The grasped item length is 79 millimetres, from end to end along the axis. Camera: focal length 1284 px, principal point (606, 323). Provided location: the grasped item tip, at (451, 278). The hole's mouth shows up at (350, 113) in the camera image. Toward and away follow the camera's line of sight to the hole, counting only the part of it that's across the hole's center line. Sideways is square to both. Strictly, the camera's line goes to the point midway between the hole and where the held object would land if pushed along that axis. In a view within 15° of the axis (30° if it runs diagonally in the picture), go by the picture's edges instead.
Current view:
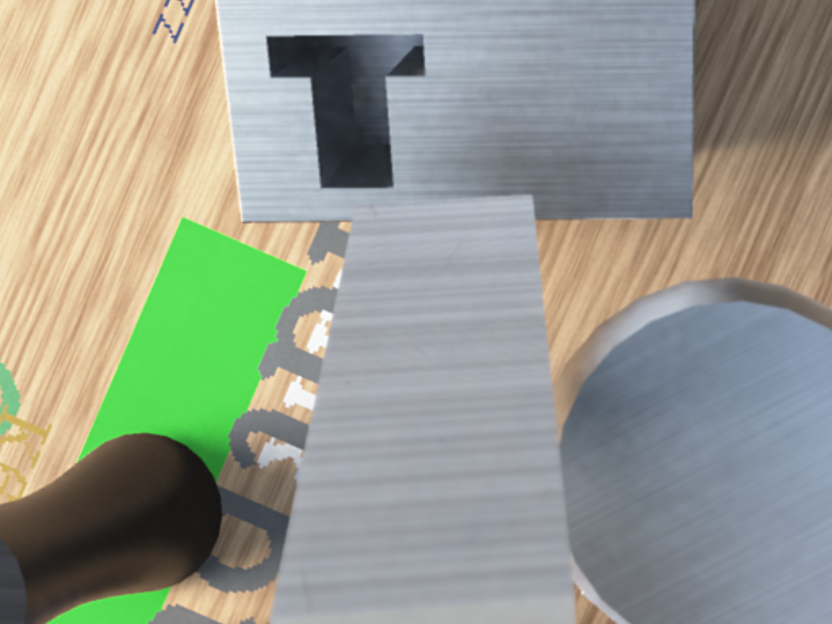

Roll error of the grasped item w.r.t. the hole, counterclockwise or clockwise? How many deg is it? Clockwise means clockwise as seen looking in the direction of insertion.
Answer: 1° counterclockwise

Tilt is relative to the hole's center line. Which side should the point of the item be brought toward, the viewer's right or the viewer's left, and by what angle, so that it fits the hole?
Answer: The viewer's right, 9°

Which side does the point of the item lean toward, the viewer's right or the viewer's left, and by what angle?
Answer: The viewer's left, 9°

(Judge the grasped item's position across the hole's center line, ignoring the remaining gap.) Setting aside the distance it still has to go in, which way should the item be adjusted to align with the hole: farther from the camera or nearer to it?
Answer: Nearer

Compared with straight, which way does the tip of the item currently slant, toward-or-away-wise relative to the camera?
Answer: Toward the camera

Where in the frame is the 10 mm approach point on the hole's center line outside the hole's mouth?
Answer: (337, 127)

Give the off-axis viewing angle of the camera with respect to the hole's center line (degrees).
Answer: 16

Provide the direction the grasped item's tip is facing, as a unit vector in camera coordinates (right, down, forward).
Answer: [-0.09, -0.47, 0.88]

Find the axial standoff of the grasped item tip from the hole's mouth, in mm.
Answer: 27.5

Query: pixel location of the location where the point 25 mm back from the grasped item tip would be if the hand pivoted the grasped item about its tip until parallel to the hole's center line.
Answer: (425, 349)

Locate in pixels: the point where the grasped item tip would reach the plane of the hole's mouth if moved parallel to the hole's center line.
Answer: (472, 220)

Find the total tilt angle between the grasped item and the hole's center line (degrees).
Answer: 9
